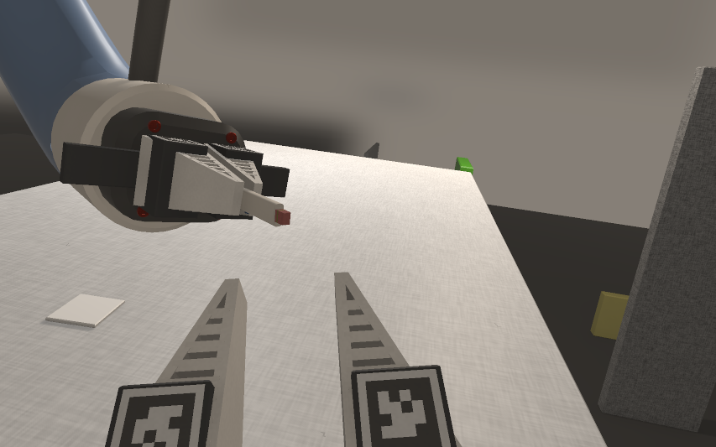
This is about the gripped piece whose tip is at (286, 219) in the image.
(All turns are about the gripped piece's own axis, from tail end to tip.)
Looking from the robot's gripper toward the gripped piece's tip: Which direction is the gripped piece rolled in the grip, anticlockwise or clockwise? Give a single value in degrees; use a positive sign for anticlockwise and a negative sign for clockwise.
-7
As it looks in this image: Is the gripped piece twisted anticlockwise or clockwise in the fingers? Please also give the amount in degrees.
anticlockwise, 7°
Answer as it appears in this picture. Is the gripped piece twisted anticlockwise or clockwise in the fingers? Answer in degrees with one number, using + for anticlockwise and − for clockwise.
7
